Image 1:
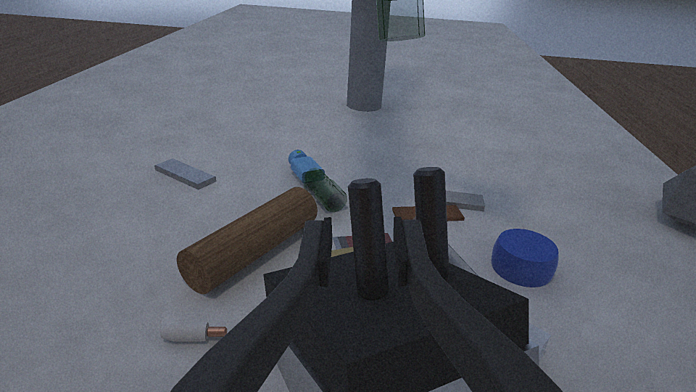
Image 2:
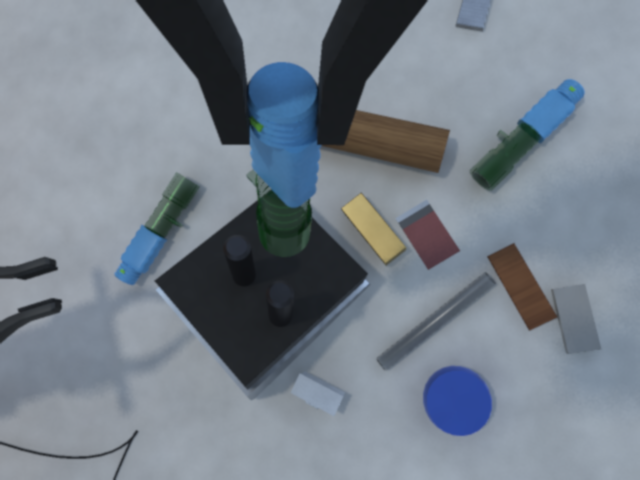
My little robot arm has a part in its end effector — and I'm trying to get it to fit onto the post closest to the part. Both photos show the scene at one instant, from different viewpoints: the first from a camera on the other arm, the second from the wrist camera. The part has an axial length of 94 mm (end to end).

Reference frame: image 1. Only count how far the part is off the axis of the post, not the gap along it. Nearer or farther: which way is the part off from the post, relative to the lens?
Farther

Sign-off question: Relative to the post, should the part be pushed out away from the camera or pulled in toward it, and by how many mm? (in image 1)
In toward the camera, 3.6 mm

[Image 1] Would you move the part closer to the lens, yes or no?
Yes

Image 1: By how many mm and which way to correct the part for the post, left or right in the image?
9.1 mm right
